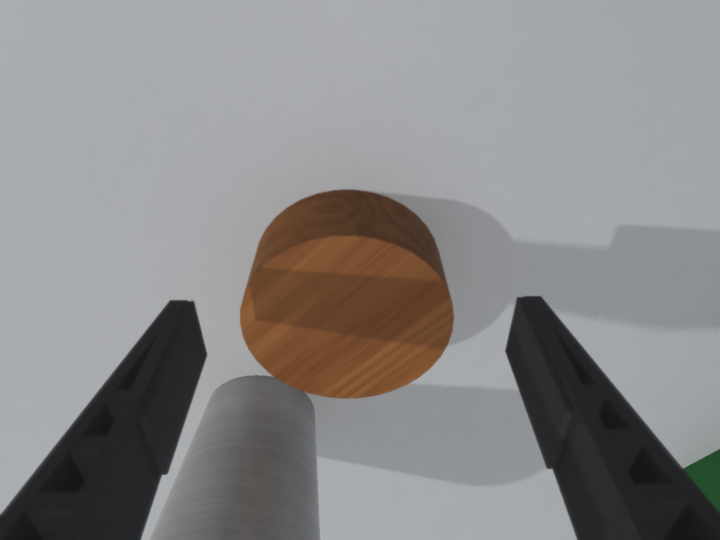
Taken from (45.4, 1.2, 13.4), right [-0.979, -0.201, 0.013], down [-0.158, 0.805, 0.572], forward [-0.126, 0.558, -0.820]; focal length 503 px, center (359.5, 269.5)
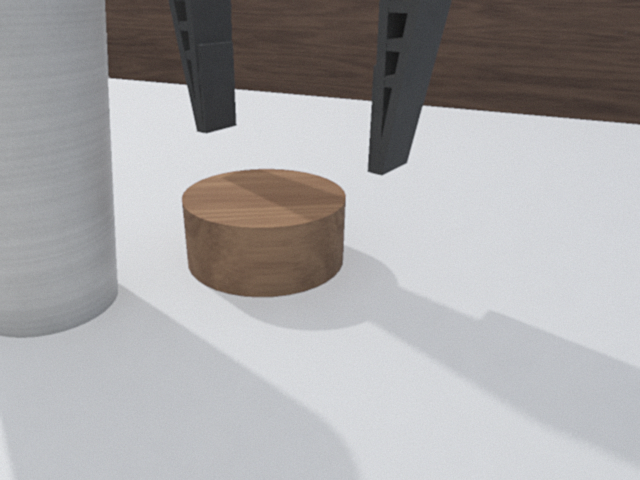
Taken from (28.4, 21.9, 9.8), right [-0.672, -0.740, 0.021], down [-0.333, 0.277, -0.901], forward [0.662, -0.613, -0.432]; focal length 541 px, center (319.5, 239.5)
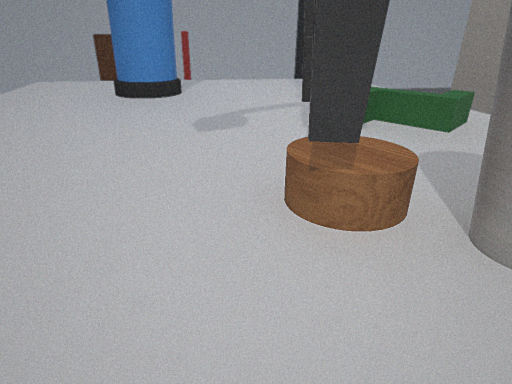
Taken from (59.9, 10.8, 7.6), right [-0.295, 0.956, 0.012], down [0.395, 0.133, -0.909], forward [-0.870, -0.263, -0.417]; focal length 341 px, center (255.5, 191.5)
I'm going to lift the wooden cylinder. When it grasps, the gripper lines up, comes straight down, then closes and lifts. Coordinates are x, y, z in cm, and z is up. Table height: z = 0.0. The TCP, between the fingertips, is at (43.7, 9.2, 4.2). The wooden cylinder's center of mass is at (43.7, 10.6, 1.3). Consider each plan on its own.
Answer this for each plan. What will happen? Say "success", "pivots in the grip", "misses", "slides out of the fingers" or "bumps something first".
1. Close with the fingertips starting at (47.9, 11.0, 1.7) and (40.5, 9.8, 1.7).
success
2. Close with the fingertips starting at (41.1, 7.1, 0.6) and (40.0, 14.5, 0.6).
slides out of the fingers
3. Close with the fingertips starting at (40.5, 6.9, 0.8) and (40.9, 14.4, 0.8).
slides out of the fingers
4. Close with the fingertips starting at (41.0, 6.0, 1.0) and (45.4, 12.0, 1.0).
bumps something first
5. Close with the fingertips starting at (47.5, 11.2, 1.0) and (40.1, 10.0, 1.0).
success
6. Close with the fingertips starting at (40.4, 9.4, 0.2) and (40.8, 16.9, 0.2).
bumps something first
